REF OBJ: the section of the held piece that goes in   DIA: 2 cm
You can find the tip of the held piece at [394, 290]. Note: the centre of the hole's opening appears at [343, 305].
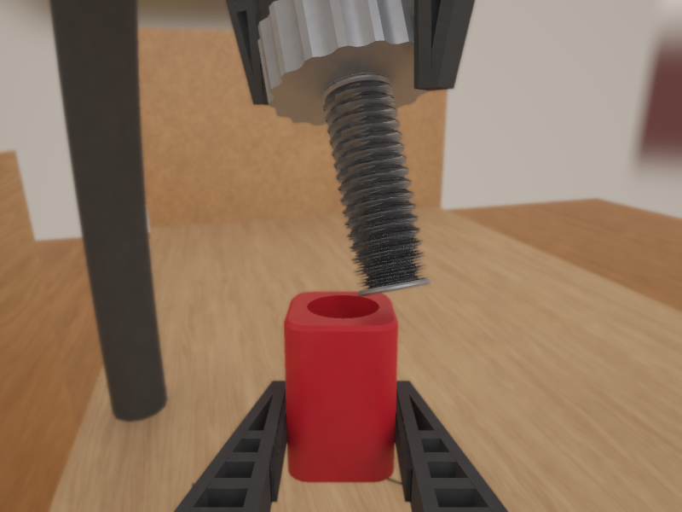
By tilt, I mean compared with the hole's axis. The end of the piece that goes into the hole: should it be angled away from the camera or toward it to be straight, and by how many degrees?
Away from the camera, 17°
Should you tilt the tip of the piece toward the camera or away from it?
away
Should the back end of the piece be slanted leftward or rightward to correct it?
It should be slanted rightward.
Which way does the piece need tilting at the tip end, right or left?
Left
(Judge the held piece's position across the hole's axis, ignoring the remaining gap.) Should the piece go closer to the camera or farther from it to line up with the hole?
Farther
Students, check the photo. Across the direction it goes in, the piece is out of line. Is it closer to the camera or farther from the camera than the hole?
Closer
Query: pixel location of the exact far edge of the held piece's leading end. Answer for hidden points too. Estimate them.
[394, 290]
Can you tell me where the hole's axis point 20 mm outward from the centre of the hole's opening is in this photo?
[343, 235]
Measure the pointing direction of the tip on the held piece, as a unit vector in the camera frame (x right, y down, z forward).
[0.18, 0.98, -0.09]
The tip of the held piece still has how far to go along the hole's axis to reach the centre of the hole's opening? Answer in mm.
6.9 mm
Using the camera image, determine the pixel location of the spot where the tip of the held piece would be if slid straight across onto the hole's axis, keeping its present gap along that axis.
[343, 282]
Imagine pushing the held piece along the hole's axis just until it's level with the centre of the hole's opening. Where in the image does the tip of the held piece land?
[393, 315]
